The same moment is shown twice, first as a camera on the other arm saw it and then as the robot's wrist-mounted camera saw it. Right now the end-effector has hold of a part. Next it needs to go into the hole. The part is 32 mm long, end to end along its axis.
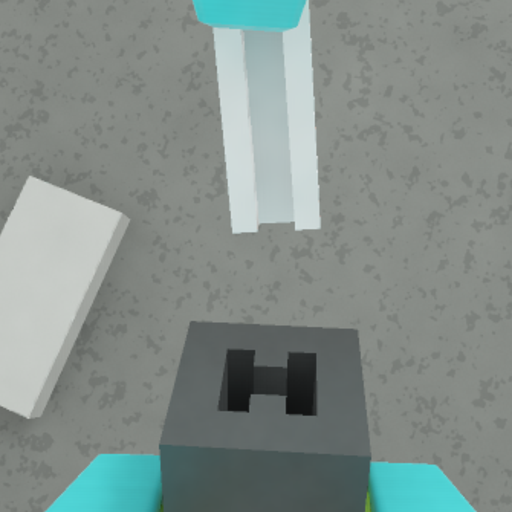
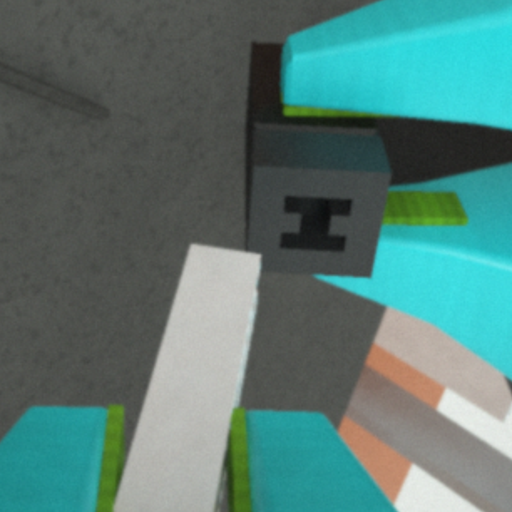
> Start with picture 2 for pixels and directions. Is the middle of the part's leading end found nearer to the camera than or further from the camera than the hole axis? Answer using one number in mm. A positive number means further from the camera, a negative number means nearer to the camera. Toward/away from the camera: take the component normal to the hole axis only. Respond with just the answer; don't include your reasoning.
-1
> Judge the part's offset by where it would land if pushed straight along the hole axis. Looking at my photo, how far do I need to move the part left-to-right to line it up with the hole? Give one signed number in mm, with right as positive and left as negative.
+10 mm
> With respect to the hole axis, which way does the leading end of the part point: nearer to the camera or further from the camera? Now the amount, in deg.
5° nearer
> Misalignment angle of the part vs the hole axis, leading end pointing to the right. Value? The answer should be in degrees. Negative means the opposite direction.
9
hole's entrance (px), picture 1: [269, 380]
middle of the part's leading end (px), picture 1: [278, 216]
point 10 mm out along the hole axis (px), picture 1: [272, 277]
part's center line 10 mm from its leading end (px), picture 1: [270, 105]
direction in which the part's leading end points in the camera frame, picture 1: [0.08, 0.94, 0.32]
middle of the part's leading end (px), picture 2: [224, 274]
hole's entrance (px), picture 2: [315, 224]
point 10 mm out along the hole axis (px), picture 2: [322, 280]
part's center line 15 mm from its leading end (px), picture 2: [197, 390]
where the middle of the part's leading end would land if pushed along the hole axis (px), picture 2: [226, 219]
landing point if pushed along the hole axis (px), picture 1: [275, 308]
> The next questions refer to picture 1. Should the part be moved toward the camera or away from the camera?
toward the camera
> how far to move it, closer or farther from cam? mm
closer, 11 mm
